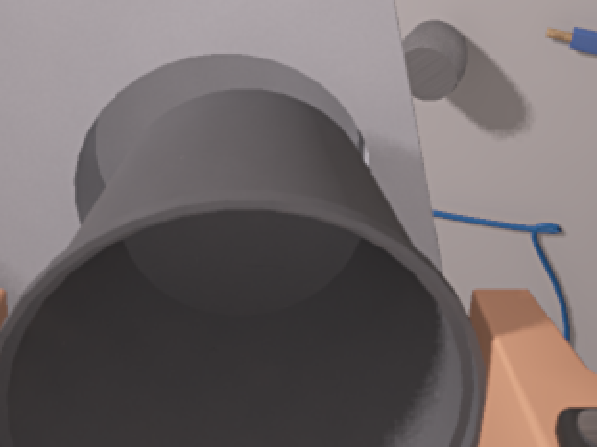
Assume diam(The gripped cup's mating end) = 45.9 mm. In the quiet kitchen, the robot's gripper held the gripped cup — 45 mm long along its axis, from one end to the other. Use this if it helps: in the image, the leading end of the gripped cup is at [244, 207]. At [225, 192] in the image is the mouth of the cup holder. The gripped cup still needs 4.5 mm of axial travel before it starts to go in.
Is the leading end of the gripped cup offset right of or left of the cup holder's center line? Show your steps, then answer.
Leading end at [244, 207], cup holder at [225, 192]
Gap along the axis ≈ 4.5 mm
Pushed straight in, it lands at [244, 193]
Its miss has a component of 19.0 px right
Scale that way ≈ 5.46 px/mm
Offset = 19.0 / 5.46 = 3.5 mm
Answer: right
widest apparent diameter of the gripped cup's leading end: 258 px
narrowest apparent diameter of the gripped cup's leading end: 226 px
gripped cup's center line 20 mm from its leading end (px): [242, 282]
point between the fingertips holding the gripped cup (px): [243, 345]
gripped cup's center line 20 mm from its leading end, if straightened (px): [242, 282]
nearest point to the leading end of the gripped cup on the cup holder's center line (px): [224, 206]
